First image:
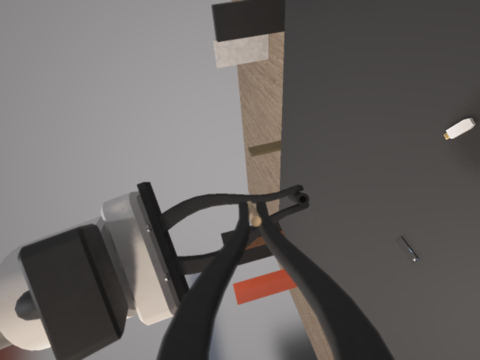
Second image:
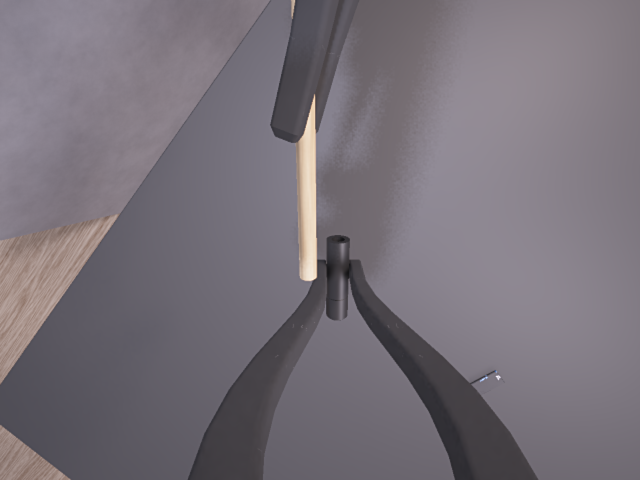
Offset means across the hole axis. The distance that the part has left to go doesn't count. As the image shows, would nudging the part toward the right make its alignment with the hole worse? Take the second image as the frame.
No

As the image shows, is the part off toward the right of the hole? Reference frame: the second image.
No

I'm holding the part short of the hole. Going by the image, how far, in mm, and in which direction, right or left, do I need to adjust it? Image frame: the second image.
8.8 mm, right

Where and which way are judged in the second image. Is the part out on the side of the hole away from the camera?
No

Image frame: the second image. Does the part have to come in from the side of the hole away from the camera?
No
